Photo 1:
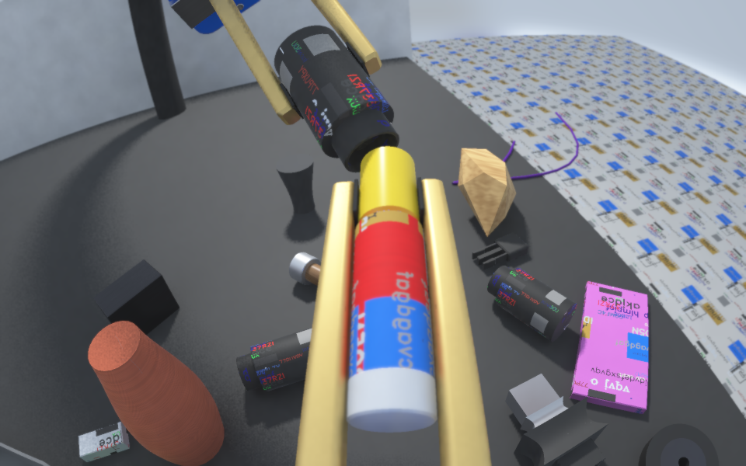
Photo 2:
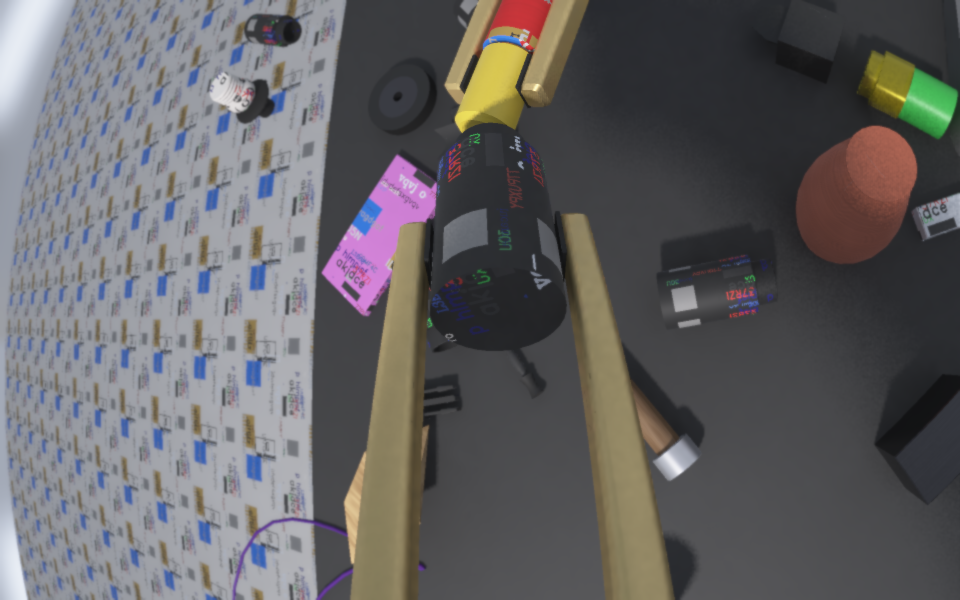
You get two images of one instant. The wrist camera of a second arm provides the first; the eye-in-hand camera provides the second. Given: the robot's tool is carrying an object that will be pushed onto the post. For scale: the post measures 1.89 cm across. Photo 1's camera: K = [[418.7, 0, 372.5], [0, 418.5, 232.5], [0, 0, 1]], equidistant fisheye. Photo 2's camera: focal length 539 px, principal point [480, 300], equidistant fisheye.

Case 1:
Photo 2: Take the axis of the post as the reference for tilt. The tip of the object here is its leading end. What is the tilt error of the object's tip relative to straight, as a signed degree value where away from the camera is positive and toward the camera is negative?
+32.0°
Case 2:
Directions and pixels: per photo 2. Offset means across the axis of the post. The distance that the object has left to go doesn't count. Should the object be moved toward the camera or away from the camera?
away from the camera
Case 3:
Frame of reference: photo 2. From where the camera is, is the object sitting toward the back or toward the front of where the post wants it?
front
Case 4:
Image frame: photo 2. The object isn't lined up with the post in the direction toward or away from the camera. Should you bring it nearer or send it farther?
Farther
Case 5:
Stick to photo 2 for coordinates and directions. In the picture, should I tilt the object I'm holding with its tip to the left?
No
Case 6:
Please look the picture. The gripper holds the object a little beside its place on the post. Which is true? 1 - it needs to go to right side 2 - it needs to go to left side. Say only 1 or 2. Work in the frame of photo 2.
2
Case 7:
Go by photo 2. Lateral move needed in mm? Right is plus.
-5 mm
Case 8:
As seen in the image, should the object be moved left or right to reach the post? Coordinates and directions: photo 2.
Left
